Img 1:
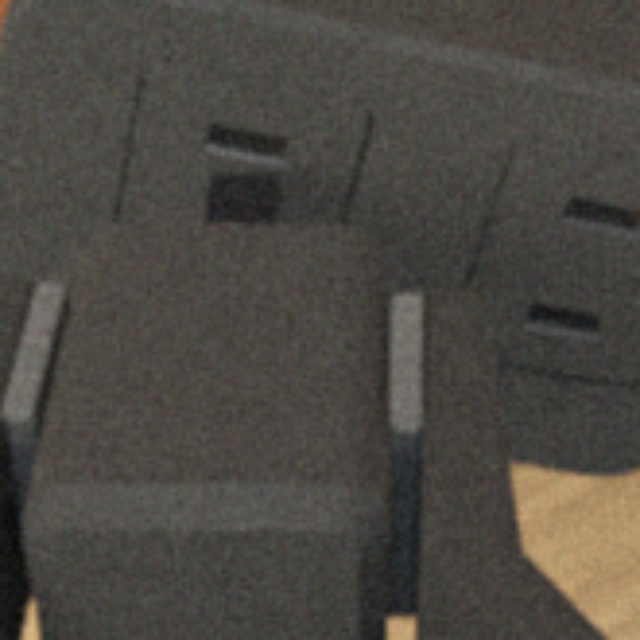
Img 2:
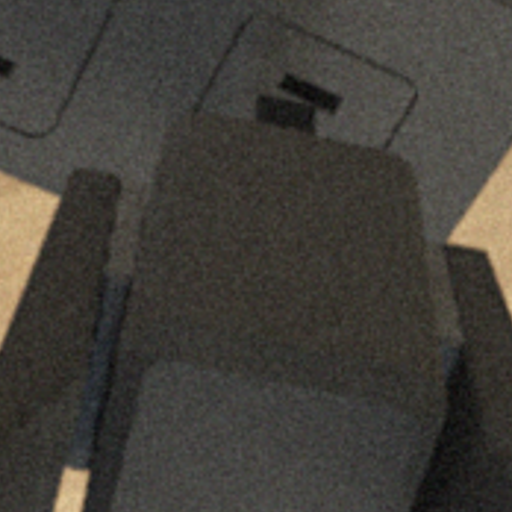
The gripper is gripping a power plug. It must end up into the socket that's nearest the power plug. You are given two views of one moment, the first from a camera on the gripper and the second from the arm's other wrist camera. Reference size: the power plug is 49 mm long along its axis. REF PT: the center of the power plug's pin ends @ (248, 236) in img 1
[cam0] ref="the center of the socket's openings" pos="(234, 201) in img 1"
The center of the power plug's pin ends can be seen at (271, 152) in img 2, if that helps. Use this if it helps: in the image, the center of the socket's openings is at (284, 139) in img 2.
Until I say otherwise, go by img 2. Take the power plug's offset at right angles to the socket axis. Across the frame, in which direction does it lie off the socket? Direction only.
left
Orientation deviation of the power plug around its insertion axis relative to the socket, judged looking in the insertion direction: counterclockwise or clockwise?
counterclockwise
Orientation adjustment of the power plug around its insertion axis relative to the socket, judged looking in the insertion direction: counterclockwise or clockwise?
clockwise
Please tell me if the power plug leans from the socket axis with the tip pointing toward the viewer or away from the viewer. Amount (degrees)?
0°
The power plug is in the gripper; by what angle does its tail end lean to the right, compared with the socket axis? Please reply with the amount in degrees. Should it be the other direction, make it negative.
0
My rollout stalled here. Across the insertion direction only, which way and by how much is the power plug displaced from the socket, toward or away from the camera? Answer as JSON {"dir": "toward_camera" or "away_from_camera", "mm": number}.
{"dir": "toward_camera", "mm": 1.0}
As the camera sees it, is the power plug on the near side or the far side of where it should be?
the near side
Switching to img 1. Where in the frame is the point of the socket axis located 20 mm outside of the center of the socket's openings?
(220, 335)
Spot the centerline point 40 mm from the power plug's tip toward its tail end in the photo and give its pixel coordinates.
(219, 556)
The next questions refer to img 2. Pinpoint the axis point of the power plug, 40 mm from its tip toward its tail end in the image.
(257, 416)
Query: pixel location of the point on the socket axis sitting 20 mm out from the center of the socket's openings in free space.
(280, 245)
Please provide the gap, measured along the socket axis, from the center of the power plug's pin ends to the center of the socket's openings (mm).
4.6 mm
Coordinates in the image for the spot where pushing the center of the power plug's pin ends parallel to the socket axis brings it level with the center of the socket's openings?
(273, 130)
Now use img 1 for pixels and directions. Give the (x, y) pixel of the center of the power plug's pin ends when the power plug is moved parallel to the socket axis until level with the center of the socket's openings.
(250, 207)
